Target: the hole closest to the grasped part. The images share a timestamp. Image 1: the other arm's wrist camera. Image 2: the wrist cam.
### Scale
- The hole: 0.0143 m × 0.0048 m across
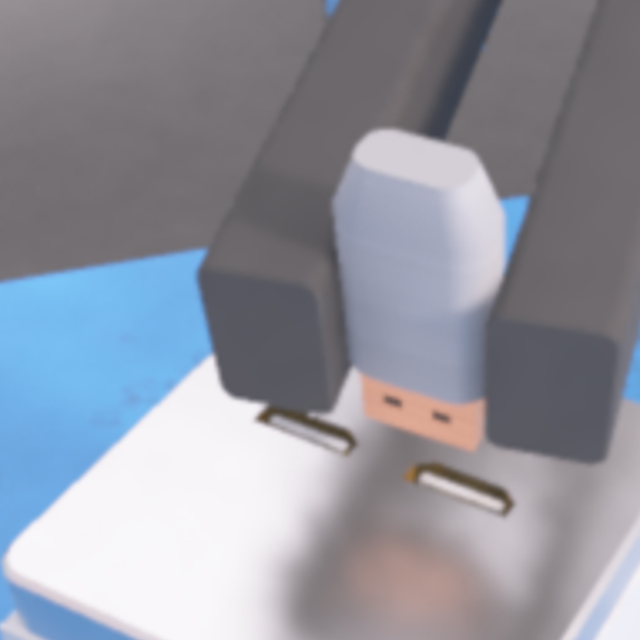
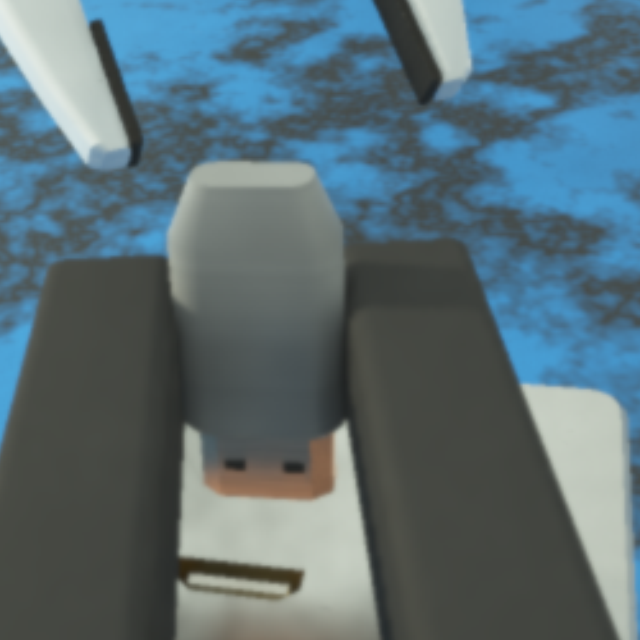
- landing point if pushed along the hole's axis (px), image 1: (424, 491)
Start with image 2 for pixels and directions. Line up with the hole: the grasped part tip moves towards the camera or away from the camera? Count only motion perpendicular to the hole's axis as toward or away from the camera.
towards
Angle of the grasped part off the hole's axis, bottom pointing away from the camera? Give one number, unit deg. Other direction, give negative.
-7.3
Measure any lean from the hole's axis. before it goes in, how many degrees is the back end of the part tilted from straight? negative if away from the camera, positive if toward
-7.3°
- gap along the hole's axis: 11.3 mm
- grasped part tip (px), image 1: (426, 421)
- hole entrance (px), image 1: (461, 486)
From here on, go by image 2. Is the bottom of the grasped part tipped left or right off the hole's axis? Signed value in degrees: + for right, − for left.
-1.0
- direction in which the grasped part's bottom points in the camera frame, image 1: [0.03, 0.55, 0.84]
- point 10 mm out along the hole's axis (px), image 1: (465, 425)
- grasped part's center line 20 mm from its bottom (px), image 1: (421, 290)
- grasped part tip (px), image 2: (269, 487)
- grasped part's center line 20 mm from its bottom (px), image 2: (259, 323)
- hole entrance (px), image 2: (237, 579)
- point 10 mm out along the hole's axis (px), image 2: (231, 512)
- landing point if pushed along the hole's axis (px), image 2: (274, 562)
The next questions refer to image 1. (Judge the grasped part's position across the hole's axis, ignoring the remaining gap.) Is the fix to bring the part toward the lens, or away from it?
Away from the lens, 1.1 mm.
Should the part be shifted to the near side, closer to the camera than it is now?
No
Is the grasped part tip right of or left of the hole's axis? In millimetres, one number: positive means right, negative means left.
-4.6
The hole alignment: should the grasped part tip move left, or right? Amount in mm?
4.6 mm right
